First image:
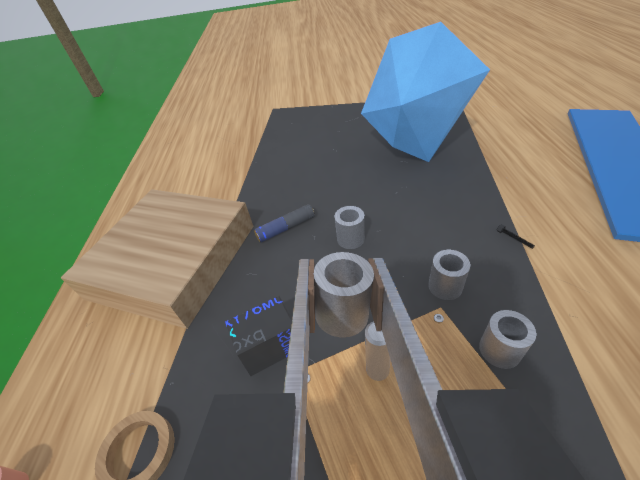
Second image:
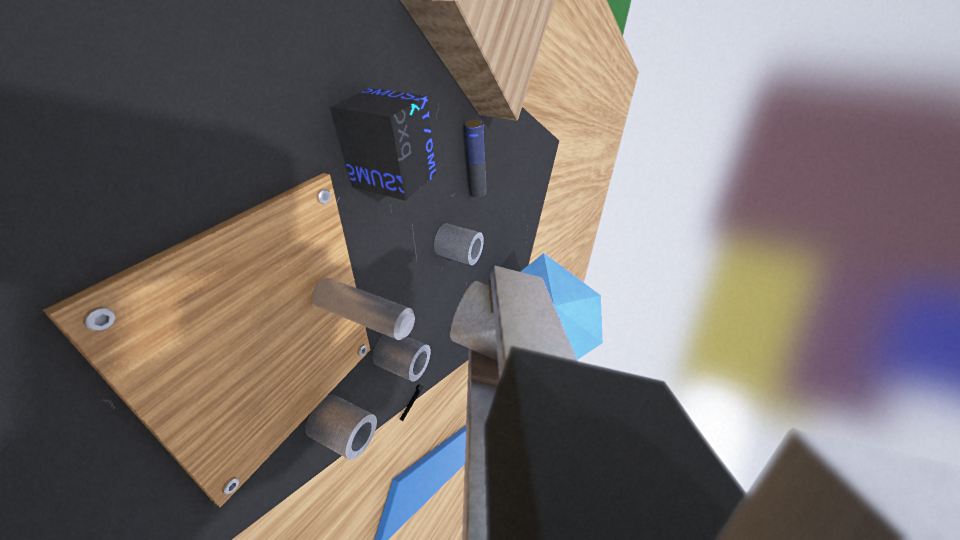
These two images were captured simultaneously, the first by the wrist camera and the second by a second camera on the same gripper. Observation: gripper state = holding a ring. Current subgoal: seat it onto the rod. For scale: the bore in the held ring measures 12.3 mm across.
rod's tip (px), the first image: (378, 331)
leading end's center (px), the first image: (341, 314)
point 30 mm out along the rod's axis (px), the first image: (379, 287)
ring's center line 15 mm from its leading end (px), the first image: (343, 287)
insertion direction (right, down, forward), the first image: [0.11, 0.69, 0.71]
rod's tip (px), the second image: (407, 325)
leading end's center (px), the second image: (464, 310)
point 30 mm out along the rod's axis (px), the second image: (488, 356)
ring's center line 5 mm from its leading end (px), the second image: (479, 317)
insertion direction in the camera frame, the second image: [-0.89, -0.28, 0.35]
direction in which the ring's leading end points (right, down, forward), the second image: [-0.90, -0.35, 0.25]
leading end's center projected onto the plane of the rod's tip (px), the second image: (405, 289)
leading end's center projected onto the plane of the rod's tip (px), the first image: (345, 343)

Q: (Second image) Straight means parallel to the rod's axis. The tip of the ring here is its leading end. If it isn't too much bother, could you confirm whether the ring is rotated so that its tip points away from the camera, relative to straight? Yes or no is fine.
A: No

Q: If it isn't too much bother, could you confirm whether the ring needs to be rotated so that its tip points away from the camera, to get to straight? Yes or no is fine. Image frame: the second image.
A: Yes

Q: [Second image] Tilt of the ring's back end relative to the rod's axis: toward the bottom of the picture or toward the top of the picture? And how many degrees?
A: down, 3 degrees

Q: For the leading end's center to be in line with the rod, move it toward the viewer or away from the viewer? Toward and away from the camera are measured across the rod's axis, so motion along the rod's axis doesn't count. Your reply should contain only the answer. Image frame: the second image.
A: away

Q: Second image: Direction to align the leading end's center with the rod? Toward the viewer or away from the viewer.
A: away

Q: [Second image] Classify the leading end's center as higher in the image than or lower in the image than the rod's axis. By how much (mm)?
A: higher, 10 mm
